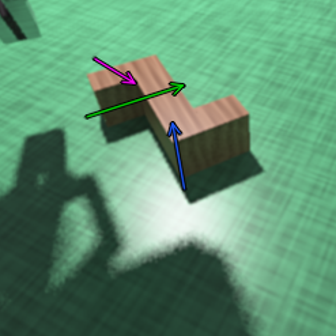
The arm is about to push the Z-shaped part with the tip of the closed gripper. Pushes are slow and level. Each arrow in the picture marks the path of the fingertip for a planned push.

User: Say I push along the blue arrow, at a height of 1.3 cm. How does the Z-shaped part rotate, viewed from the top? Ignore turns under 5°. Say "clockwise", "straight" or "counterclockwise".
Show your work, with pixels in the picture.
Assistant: The push goes from (184, 188) to (172, 123).
In the picture, it goes mostly up.
The center of mass is at (167, 111).
The push's line passes through the center of mass.
Pushing up, through the center of mass, slides it with almost no turn.
Answer: straight
